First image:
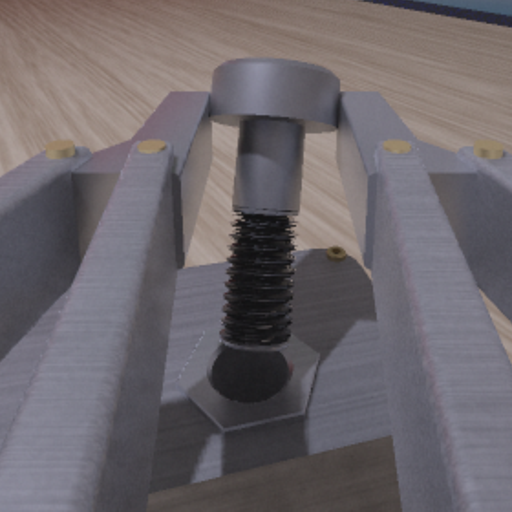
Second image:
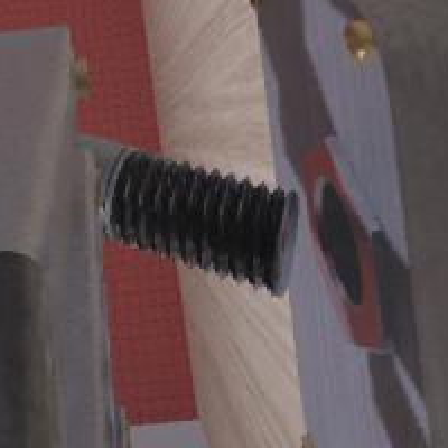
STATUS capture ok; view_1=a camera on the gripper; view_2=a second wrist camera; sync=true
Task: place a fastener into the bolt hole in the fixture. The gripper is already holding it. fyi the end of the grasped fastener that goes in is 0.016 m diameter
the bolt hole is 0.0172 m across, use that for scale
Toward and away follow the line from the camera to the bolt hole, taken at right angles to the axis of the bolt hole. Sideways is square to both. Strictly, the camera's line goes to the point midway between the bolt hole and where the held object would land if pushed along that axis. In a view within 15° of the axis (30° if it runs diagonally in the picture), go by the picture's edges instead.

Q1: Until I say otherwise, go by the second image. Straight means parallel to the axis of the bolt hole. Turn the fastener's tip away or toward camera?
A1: away
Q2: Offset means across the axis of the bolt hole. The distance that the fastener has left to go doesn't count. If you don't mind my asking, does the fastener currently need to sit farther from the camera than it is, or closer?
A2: farther
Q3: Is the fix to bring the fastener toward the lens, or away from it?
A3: Away from the lens, 1.3 mm.
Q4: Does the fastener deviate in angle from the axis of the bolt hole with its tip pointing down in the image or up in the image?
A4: Down
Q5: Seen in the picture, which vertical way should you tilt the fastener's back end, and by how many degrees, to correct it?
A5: Down, 22°
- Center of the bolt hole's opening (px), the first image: [250, 366]
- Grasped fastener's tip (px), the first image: [254, 342]
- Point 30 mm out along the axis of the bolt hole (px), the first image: [248, 247]
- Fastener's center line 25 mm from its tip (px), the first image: [264, 222]
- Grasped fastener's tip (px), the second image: [290, 244]
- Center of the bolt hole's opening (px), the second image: [336, 241]
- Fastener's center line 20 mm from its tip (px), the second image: [166, 206]
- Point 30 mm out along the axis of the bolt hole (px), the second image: [143, 260]
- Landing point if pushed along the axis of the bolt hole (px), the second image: [337, 239]
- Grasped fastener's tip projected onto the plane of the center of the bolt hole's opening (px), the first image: [254, 369]
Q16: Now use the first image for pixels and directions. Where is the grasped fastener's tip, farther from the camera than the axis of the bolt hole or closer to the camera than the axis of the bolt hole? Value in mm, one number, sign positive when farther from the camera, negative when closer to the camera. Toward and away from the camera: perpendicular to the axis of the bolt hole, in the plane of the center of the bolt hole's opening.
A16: -0.8
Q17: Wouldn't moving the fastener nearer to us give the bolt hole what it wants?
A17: No
